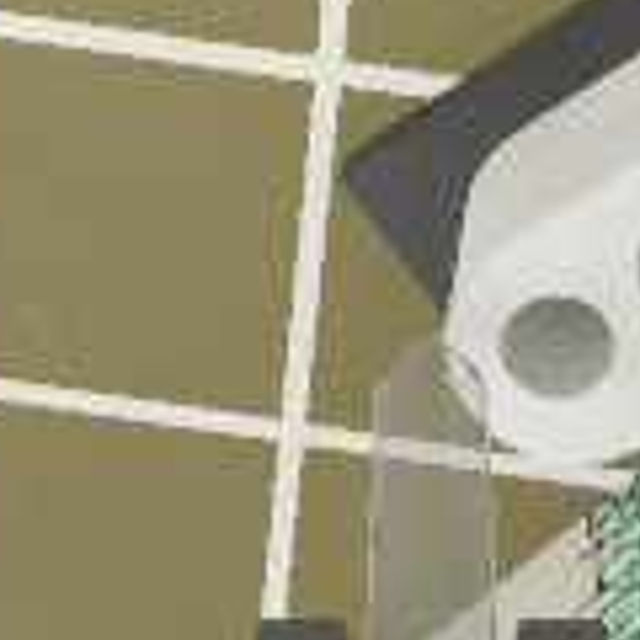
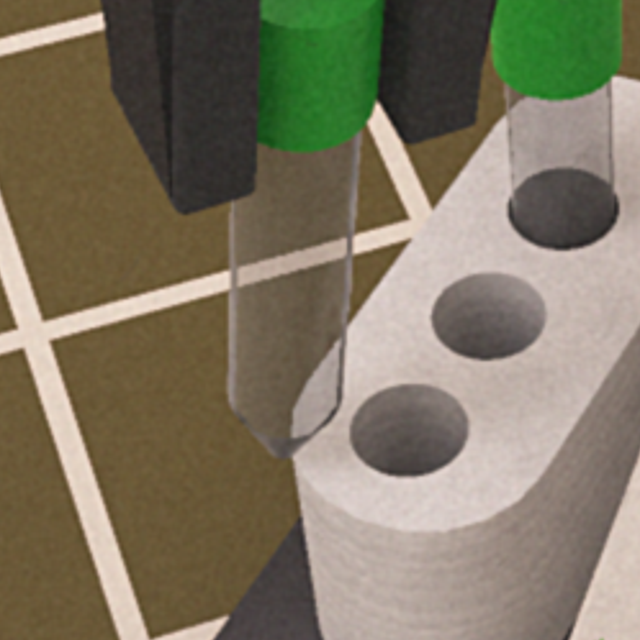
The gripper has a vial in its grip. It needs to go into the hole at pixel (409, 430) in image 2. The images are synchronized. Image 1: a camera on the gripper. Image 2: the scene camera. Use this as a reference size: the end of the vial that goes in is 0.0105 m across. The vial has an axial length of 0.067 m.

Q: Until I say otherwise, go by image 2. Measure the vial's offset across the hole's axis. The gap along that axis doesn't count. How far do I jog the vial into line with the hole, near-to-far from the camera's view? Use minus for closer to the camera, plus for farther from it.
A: +2 mm
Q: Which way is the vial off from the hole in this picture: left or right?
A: left
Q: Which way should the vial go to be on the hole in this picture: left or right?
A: right
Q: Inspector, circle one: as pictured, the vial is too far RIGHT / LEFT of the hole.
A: Left
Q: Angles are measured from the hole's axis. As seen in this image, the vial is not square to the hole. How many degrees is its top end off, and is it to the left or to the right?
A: 6 degrees, to the right
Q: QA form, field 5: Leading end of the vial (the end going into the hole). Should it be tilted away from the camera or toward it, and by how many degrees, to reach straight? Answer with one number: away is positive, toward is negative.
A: -5°
